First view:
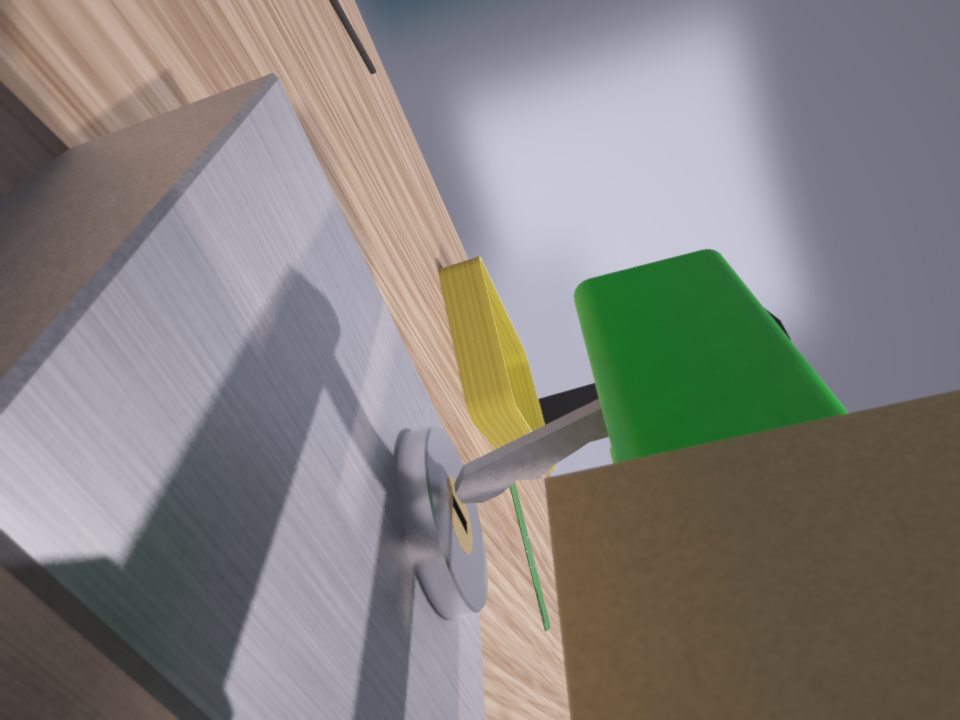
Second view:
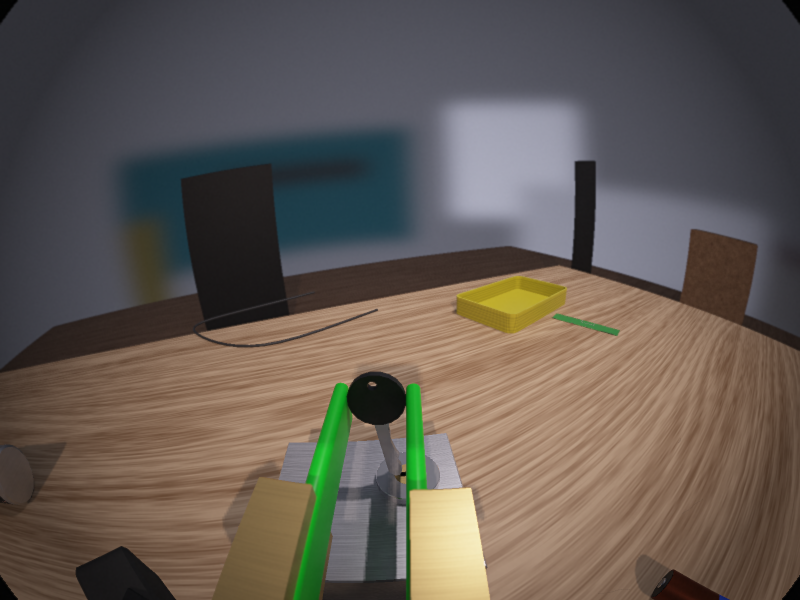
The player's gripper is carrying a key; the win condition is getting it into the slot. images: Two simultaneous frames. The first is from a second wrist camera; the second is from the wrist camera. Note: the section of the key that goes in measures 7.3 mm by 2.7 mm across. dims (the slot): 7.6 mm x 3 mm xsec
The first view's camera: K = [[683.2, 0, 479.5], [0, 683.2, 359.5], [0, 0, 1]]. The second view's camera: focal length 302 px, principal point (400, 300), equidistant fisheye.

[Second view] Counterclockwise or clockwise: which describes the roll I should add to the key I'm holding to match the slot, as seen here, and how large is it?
Counterclockwise, 6°.
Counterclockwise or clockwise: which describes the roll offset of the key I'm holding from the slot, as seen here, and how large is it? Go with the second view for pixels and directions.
Clockwise, 6°.
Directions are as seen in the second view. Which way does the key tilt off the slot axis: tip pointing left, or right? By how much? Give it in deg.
Right, 8°
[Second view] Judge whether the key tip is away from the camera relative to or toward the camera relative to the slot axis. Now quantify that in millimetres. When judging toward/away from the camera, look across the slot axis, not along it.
Toward, 0.3 mm
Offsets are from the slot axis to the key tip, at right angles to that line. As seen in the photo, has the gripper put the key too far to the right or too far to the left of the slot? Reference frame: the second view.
It has put it too far to the left.
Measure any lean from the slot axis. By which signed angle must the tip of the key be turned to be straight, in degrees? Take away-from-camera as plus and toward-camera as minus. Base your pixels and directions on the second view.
+7°
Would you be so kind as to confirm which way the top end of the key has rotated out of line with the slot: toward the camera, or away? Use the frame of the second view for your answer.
Away
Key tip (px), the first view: (457, 493)
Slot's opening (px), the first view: (459, 514)
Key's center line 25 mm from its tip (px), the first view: (595, 426)
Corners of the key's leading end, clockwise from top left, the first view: (454, 484), (460, 493), (461, 503), (455, 494)
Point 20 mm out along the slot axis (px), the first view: (574, 484)
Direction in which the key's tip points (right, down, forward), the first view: [-0.89, 0.45, 0.11]
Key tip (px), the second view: (397, 473)
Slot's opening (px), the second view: (407, 473)
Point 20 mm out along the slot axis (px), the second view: (406, 447)
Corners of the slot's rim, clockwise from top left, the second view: (400, 472), (415, 470), (415, 475), (400, 476)
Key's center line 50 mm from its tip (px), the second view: (373, 389)
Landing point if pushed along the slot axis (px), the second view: (397, 474)
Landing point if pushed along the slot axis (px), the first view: (450, 495)
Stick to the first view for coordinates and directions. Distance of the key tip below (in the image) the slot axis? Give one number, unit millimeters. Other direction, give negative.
-3.4
